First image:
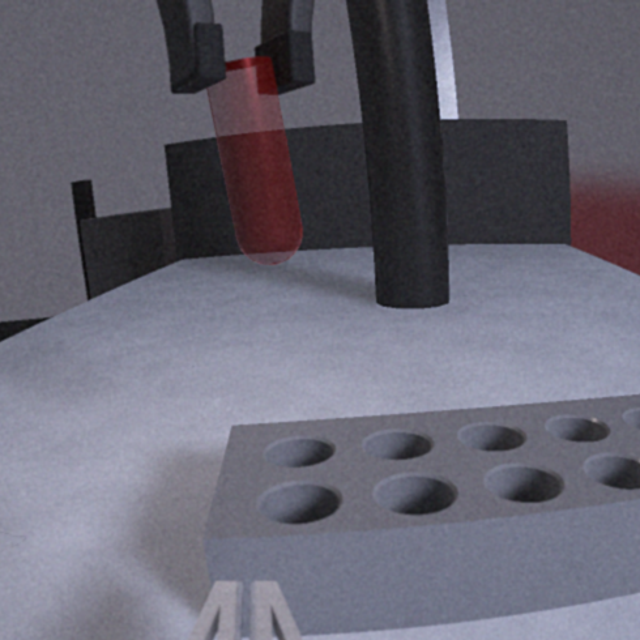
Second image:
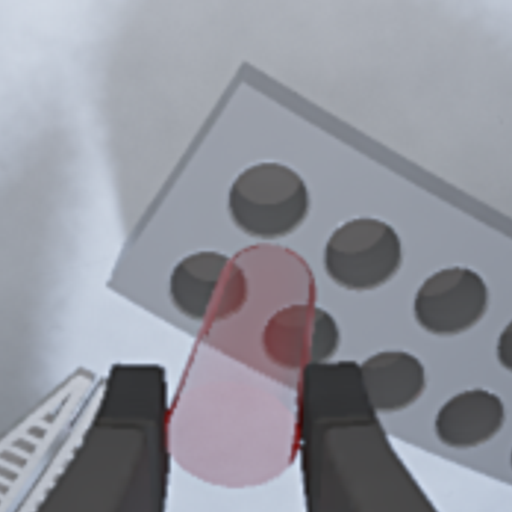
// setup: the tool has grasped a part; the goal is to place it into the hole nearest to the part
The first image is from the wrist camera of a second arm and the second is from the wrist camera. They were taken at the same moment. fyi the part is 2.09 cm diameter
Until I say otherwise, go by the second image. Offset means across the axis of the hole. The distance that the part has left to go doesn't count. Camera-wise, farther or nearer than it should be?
Nearer
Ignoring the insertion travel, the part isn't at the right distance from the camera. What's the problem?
It's too close to the camera.
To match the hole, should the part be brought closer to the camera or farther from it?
Farther
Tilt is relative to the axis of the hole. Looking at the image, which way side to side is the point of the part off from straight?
Right
